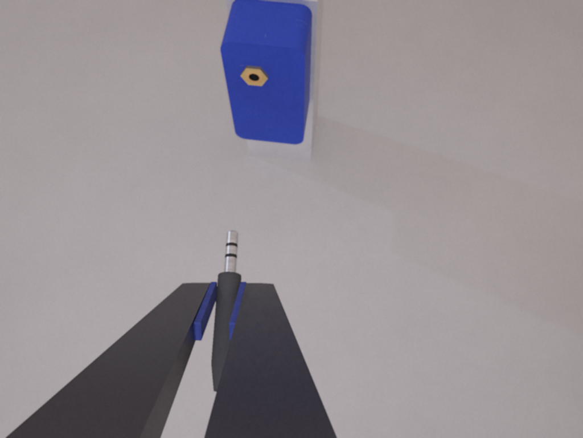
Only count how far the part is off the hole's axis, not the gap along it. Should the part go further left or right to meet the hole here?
left
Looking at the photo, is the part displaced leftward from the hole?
No
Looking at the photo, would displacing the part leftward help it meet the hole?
Yes
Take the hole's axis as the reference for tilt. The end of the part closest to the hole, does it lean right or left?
It leans left.
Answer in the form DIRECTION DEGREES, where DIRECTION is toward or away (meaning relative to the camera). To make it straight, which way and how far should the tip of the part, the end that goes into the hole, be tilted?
toward 2
